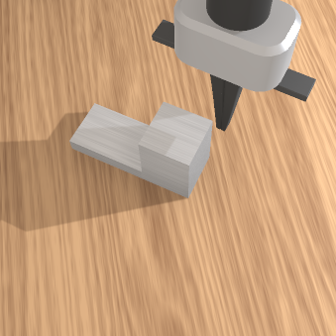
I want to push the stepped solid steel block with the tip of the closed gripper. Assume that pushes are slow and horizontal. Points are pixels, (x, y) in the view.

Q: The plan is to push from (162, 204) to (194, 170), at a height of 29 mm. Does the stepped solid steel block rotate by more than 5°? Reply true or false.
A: true
